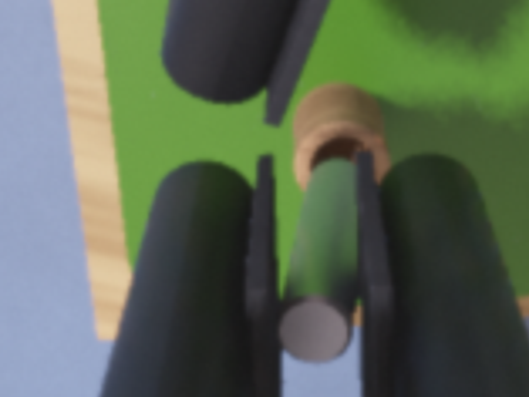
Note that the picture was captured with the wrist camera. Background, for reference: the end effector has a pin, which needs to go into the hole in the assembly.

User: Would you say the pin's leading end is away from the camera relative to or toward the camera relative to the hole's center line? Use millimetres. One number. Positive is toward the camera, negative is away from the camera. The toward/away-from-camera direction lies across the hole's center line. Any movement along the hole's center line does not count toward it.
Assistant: +1

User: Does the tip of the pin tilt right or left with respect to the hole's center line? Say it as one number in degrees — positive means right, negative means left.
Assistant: +6

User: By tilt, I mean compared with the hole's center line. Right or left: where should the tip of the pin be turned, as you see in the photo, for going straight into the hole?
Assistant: left

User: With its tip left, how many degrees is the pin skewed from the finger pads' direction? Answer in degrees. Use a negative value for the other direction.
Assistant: -5

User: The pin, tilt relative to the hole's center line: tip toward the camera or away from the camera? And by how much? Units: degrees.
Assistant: 2° away

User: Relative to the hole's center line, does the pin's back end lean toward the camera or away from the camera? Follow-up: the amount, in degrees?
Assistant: 2° toward

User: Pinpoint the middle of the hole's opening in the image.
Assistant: (342, 167)

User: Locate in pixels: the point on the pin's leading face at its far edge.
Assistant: (341, 213)

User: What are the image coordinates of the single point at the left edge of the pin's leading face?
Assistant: (311, 189)

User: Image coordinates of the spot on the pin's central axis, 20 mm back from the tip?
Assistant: (324, 271)

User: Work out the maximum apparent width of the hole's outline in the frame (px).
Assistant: 68

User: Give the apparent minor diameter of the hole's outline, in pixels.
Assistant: 62

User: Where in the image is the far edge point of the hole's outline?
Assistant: (345, 198)

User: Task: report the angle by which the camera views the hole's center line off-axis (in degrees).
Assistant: 23

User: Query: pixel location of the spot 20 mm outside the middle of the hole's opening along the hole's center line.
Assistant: (351, 249)

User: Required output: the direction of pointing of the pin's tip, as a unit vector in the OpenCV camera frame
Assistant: [0.08, -0.43, 0.90]

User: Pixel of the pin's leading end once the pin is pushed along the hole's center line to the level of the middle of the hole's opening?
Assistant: (336, 161)
